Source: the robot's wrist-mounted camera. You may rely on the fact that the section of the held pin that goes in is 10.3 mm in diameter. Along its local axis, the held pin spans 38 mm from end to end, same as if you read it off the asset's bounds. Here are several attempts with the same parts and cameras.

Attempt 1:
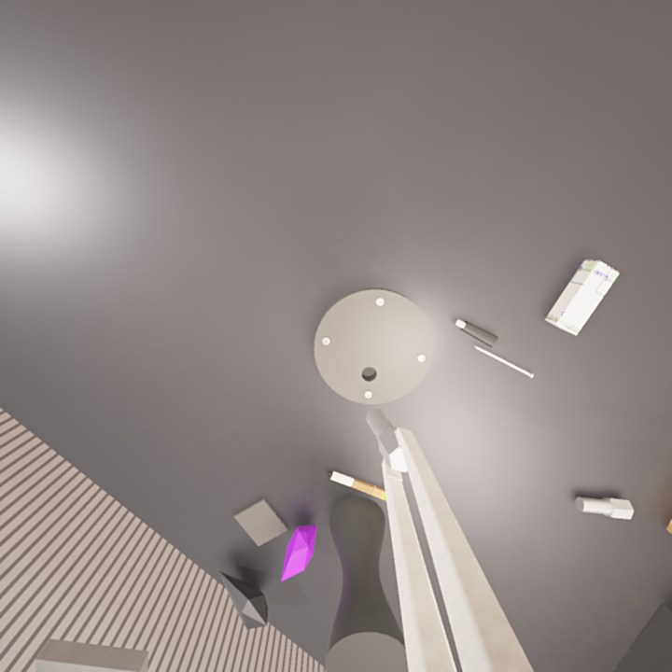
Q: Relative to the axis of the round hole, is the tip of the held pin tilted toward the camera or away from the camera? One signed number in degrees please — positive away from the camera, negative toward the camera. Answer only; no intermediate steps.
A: -7

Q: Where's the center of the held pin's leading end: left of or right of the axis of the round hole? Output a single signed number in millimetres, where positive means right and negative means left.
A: -2.1
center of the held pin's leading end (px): (375, 417)
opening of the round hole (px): (369, 374)
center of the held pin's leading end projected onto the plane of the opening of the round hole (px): (366, 374)
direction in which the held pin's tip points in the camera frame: [-0.25, -0.30, 0.92]

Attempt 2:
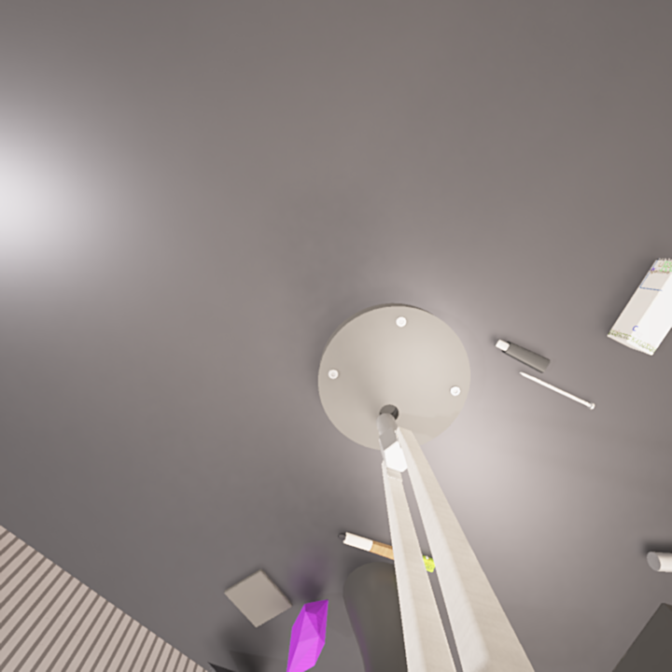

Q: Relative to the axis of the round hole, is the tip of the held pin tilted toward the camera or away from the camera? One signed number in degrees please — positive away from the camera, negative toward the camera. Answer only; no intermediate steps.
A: 2

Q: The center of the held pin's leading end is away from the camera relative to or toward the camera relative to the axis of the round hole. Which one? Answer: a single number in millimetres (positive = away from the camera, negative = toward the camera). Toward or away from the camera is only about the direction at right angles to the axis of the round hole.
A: 2.2

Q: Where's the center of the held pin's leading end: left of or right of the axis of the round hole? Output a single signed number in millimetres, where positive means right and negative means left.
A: -3.4
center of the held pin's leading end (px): (385, 422)
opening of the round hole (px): (389, 413)
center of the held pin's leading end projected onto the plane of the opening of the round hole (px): (384, 418)
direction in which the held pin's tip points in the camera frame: [-0.04, -0.19, 0.98]

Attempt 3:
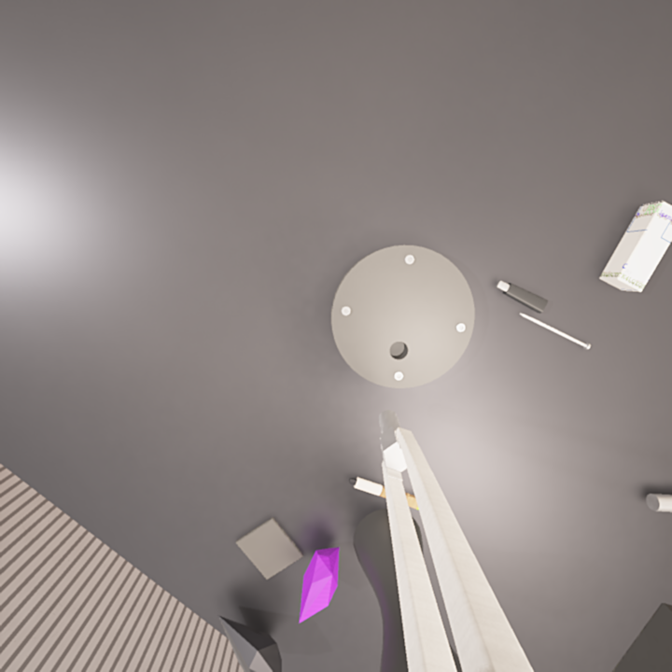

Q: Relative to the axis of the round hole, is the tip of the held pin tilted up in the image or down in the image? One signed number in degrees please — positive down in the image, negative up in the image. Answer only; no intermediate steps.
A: -5

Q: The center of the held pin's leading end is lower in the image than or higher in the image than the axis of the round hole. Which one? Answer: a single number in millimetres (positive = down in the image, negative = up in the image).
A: 33.1

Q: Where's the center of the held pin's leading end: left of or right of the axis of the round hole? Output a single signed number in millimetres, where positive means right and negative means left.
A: -9.1
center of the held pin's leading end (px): (388, 418)
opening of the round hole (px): (398, 350)
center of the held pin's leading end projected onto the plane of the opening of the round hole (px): (382, 405)
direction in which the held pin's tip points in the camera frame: [0.00, -0.25, 0.97]

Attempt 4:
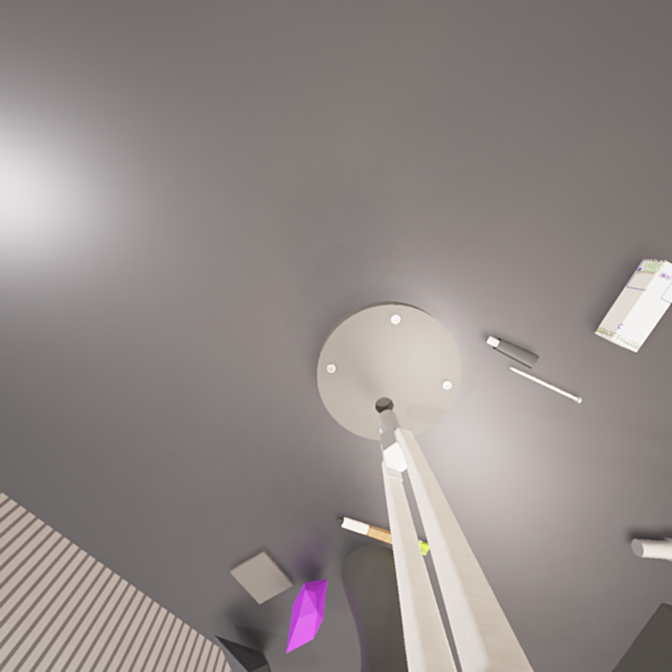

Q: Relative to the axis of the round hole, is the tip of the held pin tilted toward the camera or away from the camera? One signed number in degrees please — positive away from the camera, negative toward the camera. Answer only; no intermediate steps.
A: 0

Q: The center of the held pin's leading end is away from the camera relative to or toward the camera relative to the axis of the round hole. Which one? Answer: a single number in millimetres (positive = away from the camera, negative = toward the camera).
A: 0.0

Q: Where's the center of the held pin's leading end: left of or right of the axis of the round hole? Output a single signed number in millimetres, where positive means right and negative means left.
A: 0.0
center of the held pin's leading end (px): (388, 418)
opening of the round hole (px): (384, 405)
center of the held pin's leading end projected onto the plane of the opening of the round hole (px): (384, 405)
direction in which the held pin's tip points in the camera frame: [0.00, -0.25, 0.97]

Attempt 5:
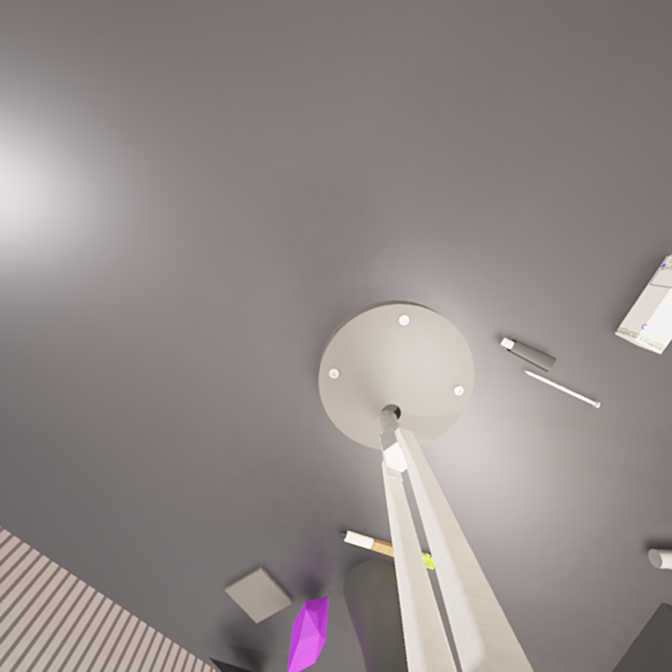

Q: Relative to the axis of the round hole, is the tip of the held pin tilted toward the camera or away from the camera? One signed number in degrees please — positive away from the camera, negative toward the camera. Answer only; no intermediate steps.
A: 1

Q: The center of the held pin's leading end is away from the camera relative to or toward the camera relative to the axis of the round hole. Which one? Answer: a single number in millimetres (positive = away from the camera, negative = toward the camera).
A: 2.4

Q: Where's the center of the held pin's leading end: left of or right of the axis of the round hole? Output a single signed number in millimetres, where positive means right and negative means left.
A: -3.2
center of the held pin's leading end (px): (386, 418)
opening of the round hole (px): (391, 413)
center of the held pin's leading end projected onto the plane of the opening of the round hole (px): (386, 418)
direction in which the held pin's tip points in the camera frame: [-0.02, -0.25, 0.97]
